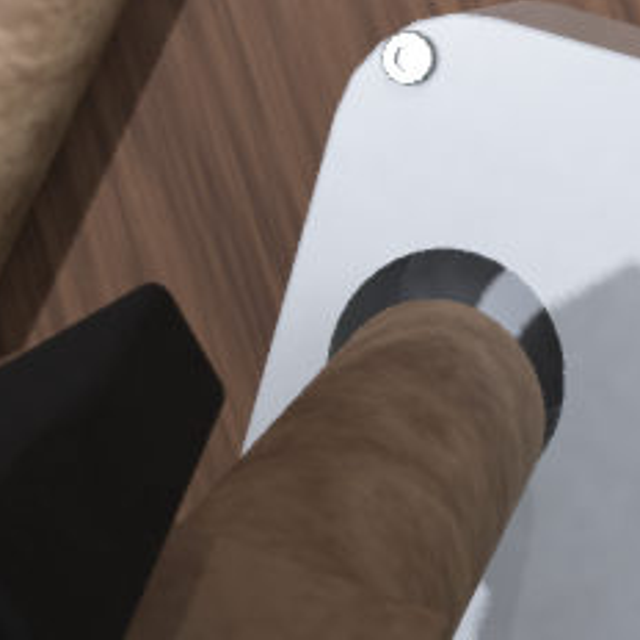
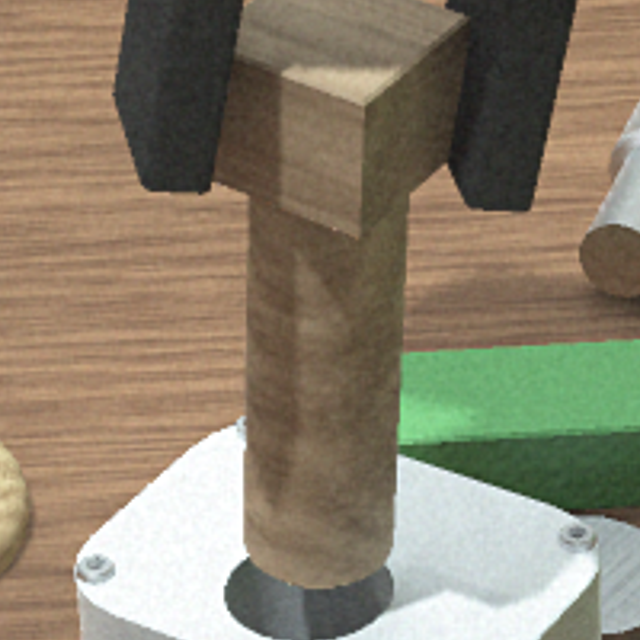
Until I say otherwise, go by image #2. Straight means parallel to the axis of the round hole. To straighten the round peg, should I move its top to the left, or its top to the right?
Top to the left
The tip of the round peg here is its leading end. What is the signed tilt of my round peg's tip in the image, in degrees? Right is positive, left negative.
-4°
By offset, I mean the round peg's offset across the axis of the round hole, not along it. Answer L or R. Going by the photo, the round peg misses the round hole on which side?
R
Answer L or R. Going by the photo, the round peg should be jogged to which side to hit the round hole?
L
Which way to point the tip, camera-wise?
Toward the camera.
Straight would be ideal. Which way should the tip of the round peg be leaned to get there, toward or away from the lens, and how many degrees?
Toward the lens, 3°
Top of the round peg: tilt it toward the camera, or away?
Away
